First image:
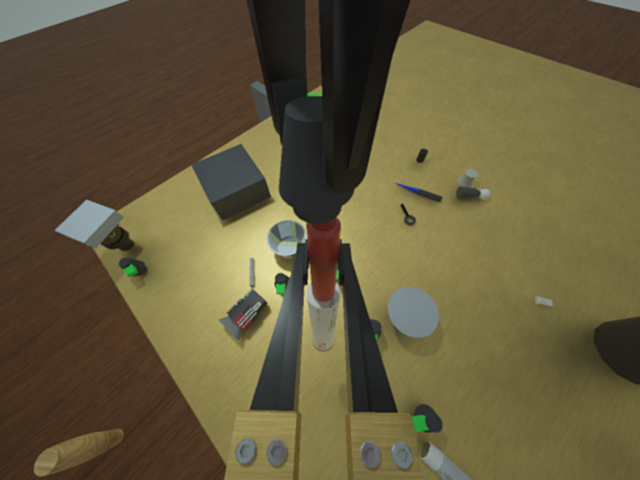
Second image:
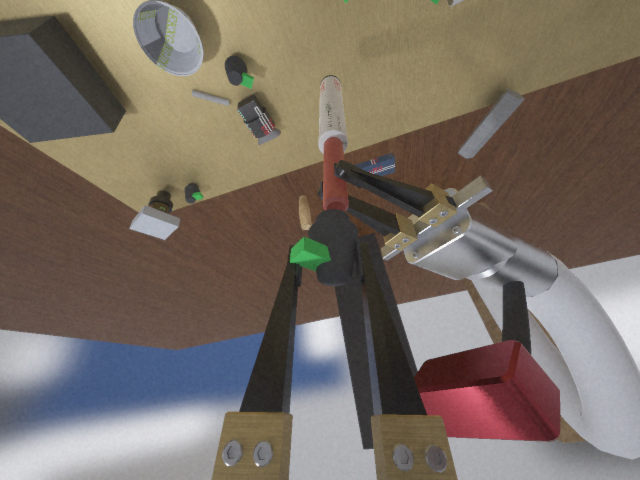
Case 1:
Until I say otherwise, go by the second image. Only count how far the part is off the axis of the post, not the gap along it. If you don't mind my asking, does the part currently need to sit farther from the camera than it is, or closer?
closer

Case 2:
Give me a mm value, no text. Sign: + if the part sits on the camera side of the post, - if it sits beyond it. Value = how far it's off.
-1.5

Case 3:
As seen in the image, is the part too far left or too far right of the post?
Too far left
